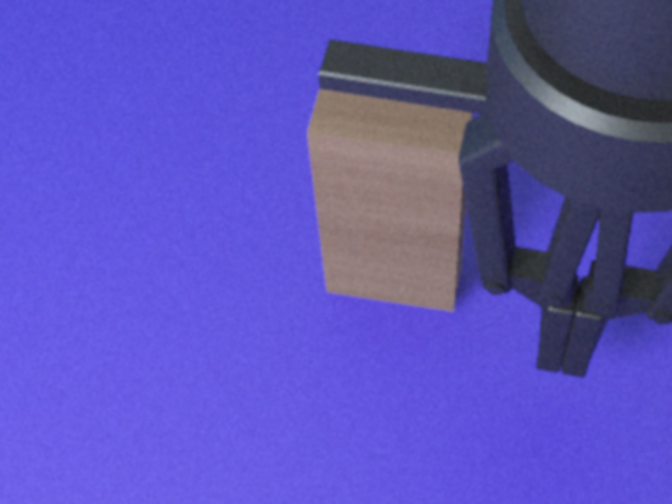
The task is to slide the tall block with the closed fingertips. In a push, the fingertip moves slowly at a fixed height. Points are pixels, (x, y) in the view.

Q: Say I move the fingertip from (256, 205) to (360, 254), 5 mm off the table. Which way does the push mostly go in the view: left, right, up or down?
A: right

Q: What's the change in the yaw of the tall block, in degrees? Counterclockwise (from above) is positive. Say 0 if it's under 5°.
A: 0
